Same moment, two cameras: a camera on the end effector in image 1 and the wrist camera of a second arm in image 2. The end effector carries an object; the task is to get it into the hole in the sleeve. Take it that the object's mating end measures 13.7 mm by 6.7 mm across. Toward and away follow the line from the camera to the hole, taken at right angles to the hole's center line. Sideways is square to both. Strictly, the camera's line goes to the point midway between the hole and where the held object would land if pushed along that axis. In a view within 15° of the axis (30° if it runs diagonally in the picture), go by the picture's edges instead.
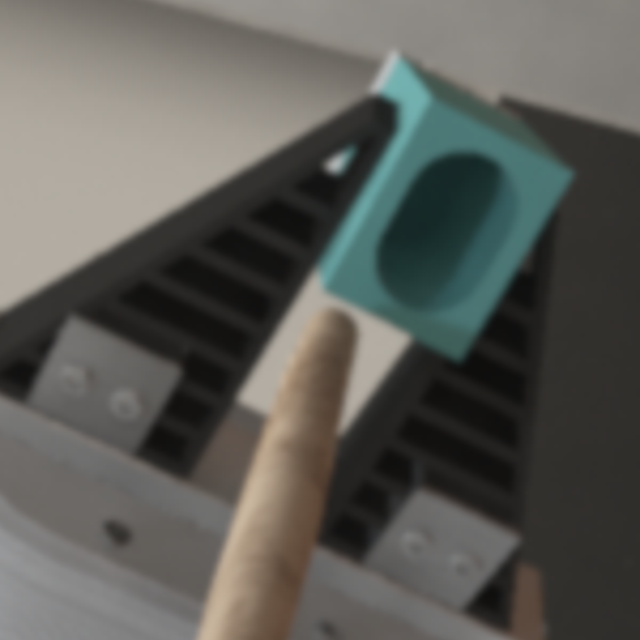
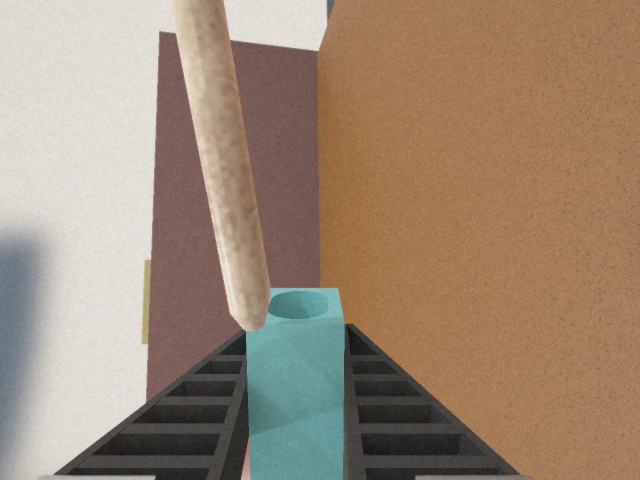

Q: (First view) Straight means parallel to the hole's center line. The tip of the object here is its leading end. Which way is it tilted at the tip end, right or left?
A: right

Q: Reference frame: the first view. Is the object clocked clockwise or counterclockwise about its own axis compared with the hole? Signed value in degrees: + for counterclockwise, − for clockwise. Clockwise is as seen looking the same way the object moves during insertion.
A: 4

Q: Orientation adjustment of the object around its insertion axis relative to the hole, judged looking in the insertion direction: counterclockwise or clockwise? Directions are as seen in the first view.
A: clockwise

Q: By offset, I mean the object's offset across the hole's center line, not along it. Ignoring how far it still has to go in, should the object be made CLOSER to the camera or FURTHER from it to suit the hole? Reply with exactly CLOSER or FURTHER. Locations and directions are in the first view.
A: CLOSER

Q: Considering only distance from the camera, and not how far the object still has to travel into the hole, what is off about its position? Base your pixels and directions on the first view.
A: It is too far from the camera
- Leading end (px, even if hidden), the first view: (323, 347)
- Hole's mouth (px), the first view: (446, 233)
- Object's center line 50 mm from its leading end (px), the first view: (275, 521)
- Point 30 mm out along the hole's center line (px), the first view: (484, 302)
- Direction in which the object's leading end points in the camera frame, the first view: [0.16, -0.41, 0.90]
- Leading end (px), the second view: (255, 320)
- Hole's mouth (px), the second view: (298, 303)
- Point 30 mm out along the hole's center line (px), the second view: (297, 175)
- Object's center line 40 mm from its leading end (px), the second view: (214, 91)
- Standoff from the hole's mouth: 3 mm
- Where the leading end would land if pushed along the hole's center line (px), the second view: (255, 335)
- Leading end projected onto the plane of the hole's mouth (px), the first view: (321, 340)
